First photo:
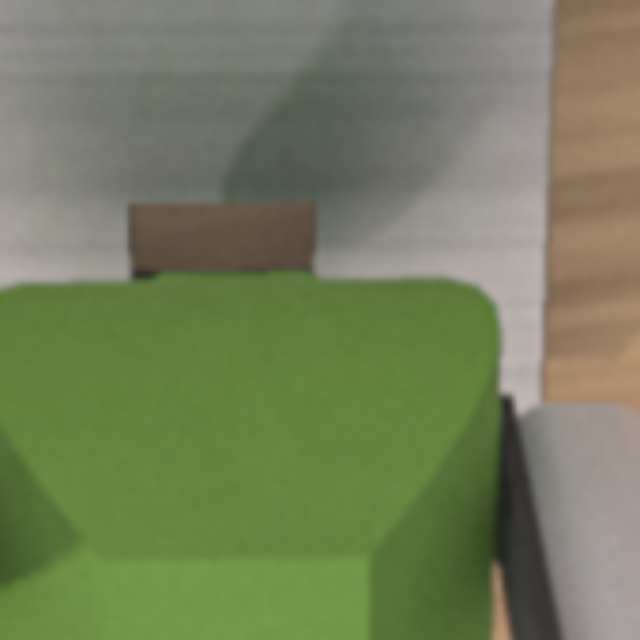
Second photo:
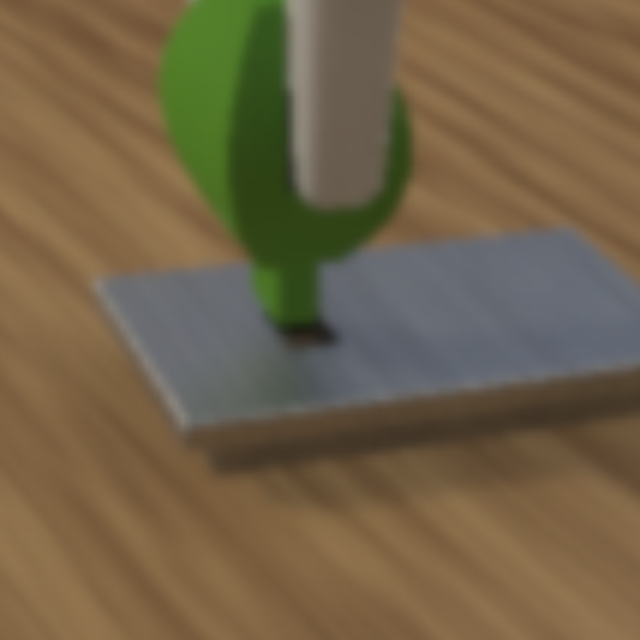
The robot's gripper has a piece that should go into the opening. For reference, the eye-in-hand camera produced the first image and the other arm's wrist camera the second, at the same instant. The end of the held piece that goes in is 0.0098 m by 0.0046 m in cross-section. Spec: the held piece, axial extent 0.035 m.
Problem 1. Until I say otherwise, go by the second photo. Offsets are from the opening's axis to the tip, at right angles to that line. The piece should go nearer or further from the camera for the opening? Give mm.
Further, 1.4 mm.
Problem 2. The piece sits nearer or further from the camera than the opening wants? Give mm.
Nearer, 1.4 mm.
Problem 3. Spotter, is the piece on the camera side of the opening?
Yes
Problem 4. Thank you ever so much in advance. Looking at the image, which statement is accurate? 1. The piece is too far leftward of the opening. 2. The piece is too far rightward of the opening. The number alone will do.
1
